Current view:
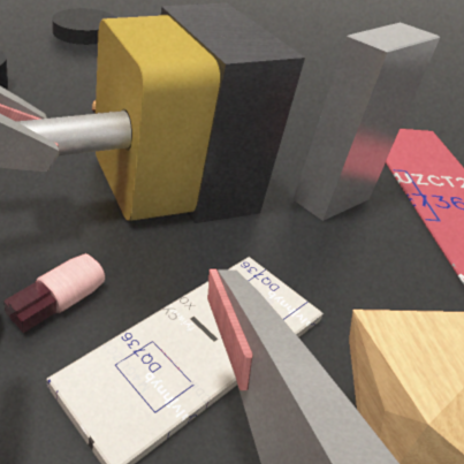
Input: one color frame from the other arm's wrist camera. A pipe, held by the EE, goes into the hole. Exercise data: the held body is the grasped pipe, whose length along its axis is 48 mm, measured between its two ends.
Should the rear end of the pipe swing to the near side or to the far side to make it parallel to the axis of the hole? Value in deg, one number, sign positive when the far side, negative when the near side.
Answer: 0
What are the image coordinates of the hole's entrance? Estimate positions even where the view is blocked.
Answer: x=125, y=129
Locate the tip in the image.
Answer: x=125, y=129
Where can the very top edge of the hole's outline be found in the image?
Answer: x=123, y=110
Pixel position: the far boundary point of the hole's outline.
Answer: x=120, y=130
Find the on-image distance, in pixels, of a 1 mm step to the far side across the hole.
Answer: 0.7
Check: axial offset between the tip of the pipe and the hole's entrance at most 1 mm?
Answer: Yes
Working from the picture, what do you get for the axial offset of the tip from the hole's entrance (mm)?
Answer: 0.2
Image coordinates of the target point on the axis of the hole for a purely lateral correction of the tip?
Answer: x=125, y=129
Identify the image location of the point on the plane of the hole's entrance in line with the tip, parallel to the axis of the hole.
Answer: x=125, y=129
